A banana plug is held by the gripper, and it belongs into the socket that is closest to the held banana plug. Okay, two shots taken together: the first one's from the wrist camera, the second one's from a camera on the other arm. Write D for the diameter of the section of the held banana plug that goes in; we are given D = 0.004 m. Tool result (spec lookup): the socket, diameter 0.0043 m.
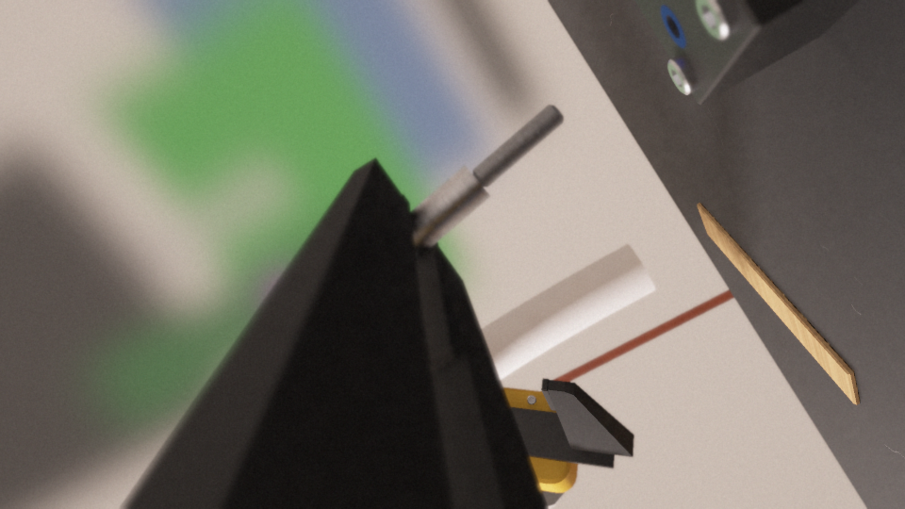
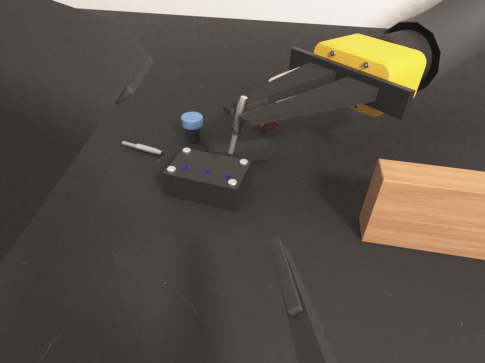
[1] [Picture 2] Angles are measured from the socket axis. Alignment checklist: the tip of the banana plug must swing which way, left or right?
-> right
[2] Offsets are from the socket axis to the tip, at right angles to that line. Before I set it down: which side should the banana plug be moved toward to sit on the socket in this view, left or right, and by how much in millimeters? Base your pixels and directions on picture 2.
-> Left, 2 millimeters
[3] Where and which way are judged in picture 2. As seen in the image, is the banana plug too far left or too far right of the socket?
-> Too far right
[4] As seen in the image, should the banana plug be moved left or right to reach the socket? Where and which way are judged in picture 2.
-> Left
